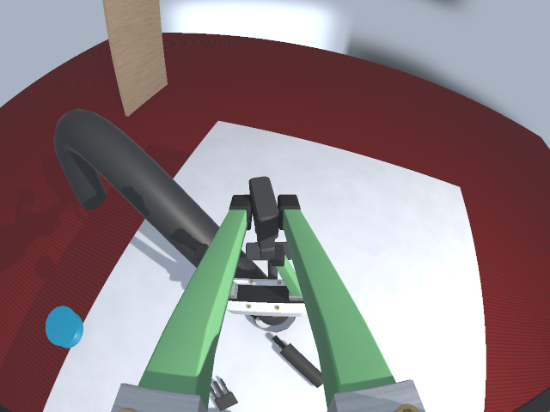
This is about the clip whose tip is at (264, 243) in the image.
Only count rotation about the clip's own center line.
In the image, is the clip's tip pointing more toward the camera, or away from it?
Away
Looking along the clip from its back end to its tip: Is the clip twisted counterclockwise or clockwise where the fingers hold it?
Counterclockwise
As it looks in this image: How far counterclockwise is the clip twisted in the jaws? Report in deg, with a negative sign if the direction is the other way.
+10
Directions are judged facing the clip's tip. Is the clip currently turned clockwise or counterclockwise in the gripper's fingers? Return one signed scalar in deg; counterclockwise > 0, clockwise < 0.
-10
